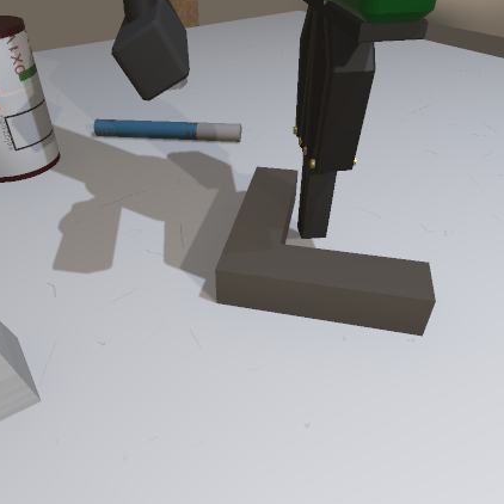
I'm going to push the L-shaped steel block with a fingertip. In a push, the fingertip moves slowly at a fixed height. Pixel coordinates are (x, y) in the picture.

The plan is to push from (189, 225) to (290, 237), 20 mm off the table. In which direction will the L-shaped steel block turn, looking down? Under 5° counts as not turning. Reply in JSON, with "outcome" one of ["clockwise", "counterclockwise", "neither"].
{"outcome": "neither"}
